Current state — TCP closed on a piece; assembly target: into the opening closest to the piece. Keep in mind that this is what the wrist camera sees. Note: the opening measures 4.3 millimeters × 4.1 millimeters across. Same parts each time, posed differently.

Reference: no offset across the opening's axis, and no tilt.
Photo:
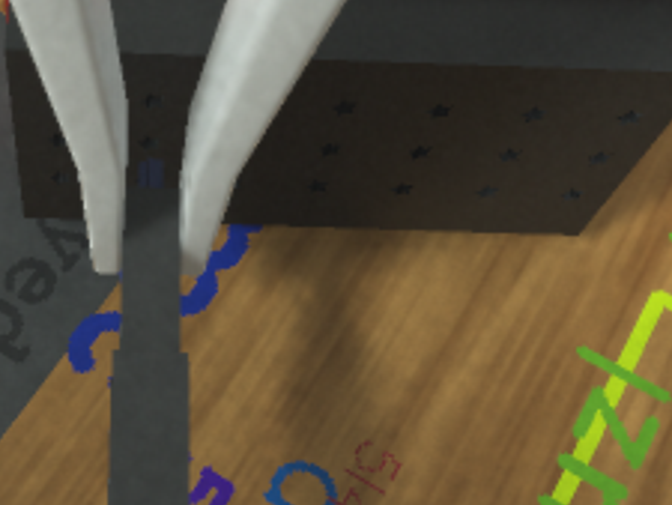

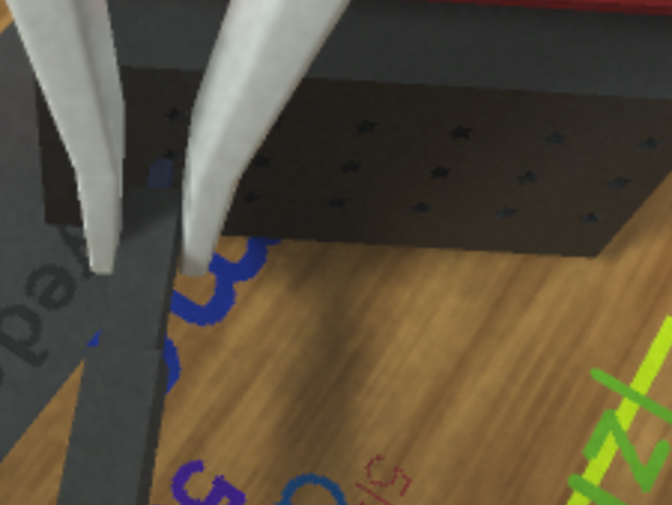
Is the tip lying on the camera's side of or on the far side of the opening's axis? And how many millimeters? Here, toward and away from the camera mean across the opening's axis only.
camera's side, 3.0 mm

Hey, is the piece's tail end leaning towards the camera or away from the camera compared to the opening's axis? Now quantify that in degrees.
0°
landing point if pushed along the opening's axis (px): [166, 103]

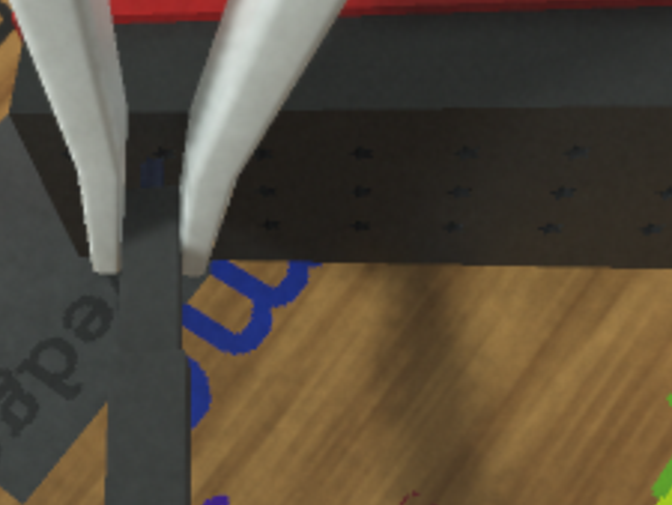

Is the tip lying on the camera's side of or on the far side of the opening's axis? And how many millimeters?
camera's side, 3.5 mm

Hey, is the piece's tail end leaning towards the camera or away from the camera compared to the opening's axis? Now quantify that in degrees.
towards, 3°
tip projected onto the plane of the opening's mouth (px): [155, 140]

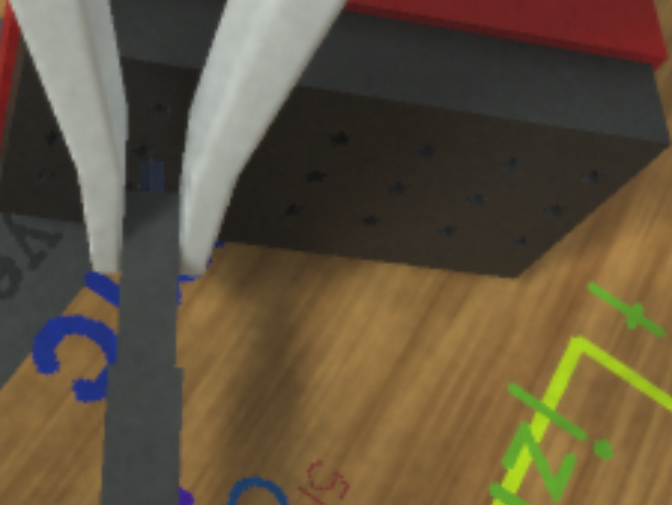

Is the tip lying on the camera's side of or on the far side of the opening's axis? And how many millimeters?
camera's side, 1.8 mm

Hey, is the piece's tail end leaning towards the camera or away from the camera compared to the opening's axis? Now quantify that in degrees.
away, 7°
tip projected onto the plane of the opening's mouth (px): [154, 104]
